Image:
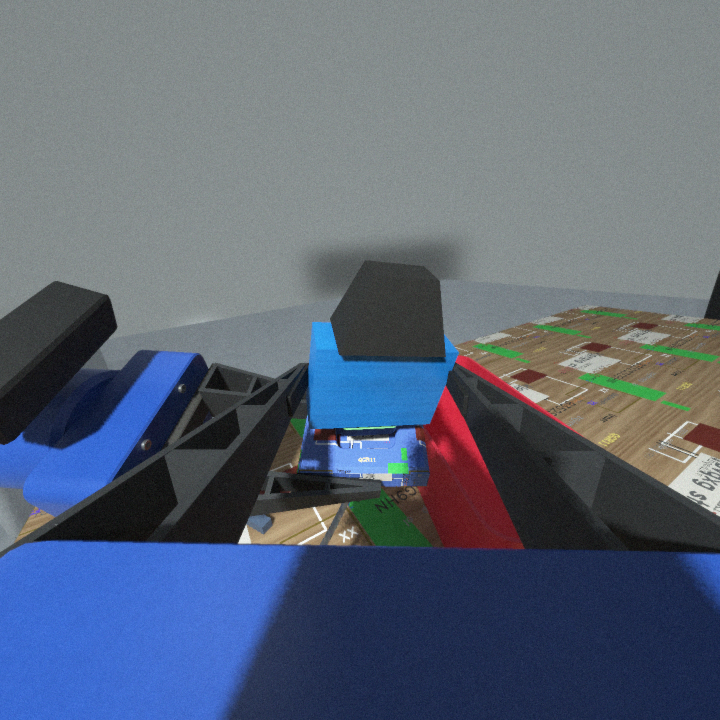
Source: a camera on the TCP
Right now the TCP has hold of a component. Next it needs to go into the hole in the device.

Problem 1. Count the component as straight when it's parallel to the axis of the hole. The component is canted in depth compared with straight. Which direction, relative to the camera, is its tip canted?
Toward the camera
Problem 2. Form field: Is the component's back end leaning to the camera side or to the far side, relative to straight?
The back end leans 9° to the far side.
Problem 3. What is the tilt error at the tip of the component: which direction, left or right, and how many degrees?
Left, 12°
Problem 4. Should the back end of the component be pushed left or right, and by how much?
Left, 12°
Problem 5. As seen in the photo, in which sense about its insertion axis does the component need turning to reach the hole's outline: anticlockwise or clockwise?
clockwise
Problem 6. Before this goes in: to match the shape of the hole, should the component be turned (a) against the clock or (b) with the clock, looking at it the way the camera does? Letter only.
b
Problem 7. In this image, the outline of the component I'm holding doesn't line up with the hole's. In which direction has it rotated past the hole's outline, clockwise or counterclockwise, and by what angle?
Counterclockwise, 13°.
